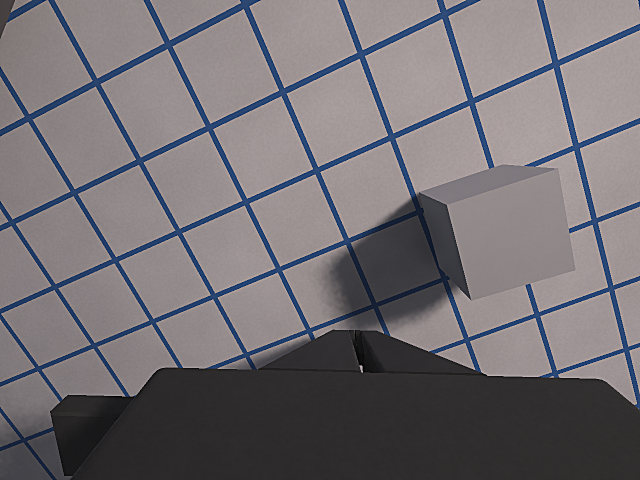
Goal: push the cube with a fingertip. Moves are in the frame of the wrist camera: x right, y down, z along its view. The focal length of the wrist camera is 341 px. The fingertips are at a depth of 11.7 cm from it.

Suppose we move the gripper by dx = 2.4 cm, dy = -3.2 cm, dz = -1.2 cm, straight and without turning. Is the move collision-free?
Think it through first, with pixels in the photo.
Path of the gripper's tip: (354, 334) to (437, 240)
Height above the table: 0.7 cm to 1.0 cm
After 2.3 cm, a finger hits the cube at (468, 287).
Answer: No
